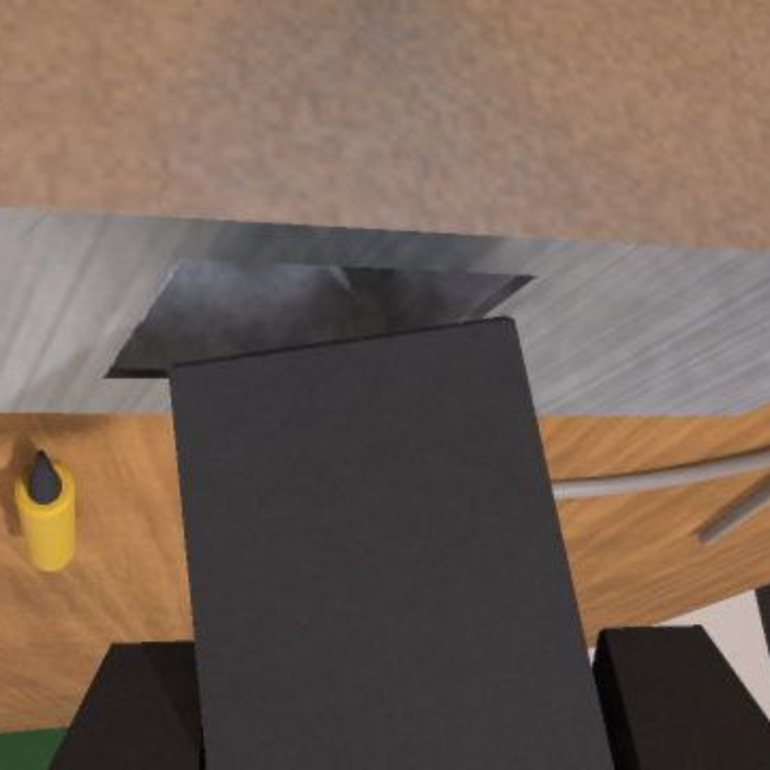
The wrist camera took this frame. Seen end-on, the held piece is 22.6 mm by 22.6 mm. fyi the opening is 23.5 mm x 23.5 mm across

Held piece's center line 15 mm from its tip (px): [374, 597]
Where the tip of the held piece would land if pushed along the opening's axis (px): [336, 336]
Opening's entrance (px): [305, 330]

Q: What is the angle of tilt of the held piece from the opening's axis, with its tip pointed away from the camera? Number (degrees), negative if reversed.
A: -1

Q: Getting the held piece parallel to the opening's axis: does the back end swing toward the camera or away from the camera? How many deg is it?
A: 1° toward

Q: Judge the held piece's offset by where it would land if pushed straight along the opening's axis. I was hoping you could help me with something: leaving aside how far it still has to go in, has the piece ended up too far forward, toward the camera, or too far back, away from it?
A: back

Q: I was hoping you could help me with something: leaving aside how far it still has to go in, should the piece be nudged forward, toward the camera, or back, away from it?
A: forward
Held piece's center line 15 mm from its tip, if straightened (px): [362, 598]

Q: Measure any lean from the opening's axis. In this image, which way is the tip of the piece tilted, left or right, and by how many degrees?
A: Left, 3 degrees

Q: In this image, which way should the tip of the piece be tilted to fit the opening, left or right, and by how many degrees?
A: Right, 3 degrees
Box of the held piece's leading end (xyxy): [175, 315, 505, 436]

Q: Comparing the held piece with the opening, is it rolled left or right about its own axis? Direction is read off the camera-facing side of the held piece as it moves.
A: Left
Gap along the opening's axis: 3.5 mm
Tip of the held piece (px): [340, 381]
